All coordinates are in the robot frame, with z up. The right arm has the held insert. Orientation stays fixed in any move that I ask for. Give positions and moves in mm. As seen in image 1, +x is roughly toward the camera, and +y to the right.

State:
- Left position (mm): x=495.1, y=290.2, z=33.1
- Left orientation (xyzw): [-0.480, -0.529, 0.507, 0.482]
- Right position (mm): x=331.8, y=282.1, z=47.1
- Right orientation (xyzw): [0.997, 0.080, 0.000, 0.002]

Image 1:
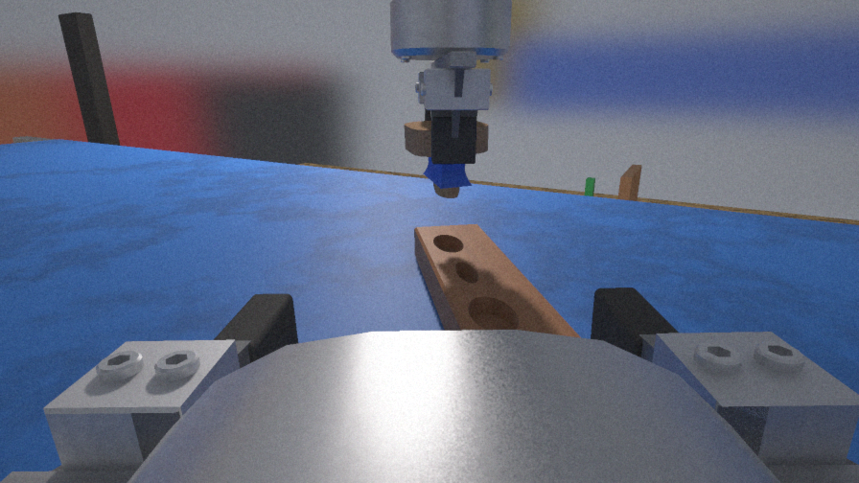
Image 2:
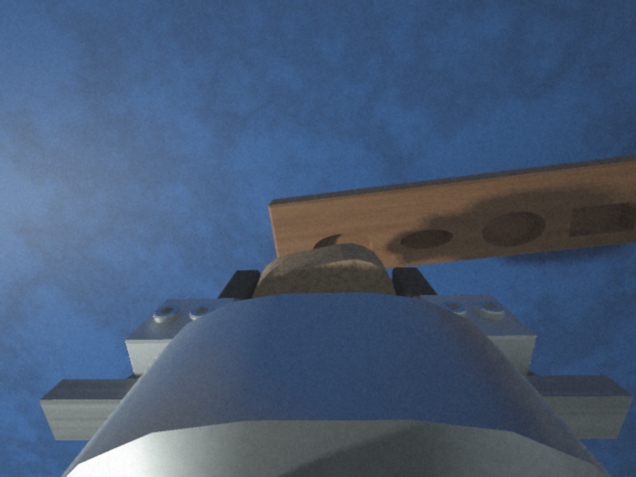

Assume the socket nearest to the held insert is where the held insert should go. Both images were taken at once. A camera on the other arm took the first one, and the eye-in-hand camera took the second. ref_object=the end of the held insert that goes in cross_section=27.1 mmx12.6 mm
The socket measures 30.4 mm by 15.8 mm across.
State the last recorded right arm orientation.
[0.997, 0.080, 0.000, 0.002]
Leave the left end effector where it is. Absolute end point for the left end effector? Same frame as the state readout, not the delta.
x=495.1, y=290.2, z=33.1
